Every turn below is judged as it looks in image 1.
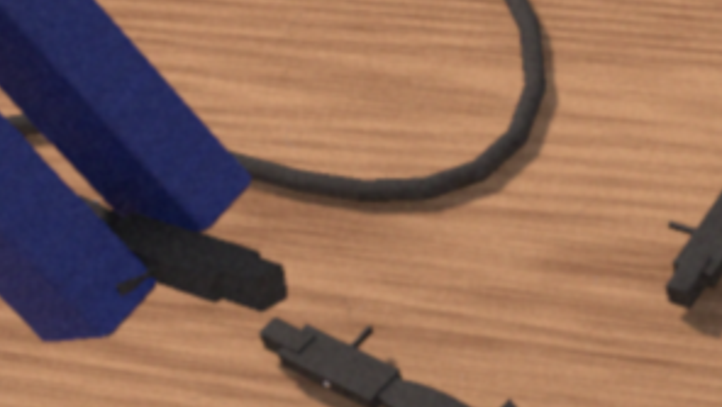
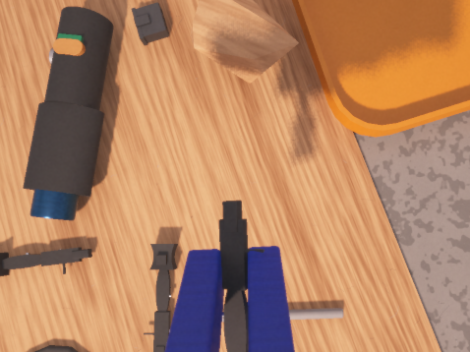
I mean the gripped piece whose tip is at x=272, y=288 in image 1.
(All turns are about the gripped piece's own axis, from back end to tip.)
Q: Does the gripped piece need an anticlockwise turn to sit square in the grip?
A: Yes
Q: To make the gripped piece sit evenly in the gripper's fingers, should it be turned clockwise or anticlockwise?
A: Anticlockwise
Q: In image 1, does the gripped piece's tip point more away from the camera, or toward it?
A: Toward
